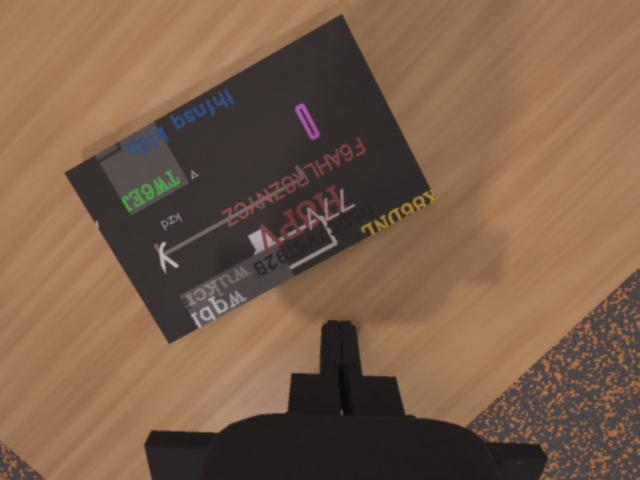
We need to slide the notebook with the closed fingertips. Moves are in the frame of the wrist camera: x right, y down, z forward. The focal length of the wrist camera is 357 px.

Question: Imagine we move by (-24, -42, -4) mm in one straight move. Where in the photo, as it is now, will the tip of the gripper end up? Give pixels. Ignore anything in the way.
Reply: (286, 254)

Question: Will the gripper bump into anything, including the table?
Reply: Yes
